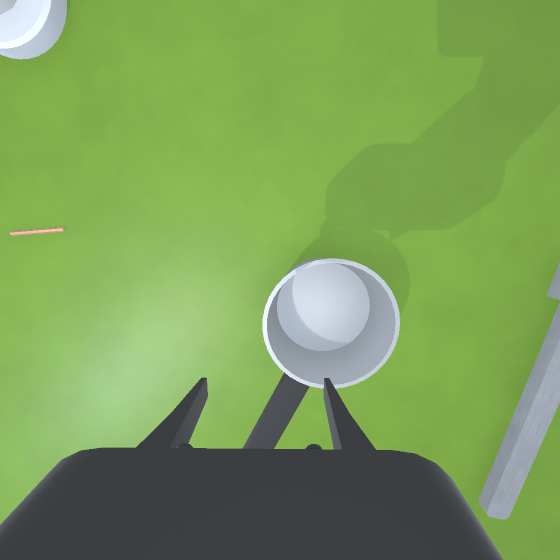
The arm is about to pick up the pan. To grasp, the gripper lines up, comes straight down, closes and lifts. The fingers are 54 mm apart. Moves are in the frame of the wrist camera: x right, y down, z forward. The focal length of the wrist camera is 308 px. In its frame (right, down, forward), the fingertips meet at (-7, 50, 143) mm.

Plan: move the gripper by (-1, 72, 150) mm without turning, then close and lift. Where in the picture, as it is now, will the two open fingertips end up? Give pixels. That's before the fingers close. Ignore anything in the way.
(243, 407) and (299, 408)

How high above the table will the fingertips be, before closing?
29 mm

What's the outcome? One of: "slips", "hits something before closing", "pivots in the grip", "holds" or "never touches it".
pivots in the grip

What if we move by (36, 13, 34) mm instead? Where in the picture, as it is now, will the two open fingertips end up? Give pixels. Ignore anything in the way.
(283, 390) and (378, 390)

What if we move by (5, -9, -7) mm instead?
(215, 372) and (337, 373)

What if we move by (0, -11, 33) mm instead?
(221, 347) and (315, 347)

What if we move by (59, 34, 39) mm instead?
(323, 421) and (415, 421)

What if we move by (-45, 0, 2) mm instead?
(113, 385) and (227, 385)

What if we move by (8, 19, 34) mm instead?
(235, 398) and (329, 399)

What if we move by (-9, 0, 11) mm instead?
(193, 379) and (301, 379)
